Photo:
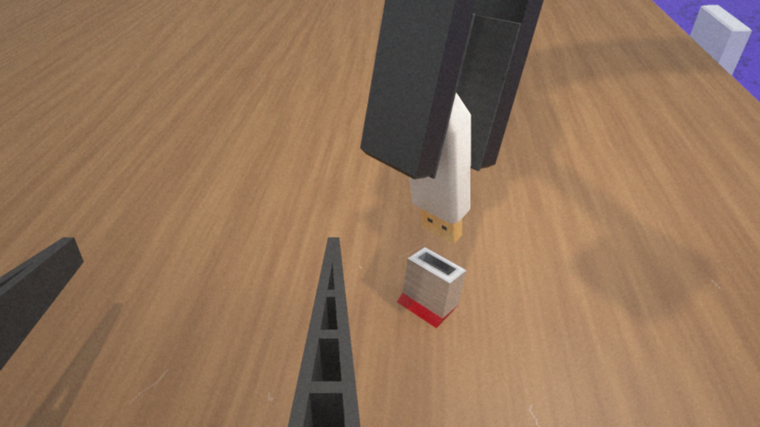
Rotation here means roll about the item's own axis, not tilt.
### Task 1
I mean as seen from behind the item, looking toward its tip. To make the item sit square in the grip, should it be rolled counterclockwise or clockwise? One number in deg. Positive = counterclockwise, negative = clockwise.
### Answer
-9.5
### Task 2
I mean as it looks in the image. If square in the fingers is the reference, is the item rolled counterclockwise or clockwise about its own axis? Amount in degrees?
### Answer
counterclockwise, 9.5°
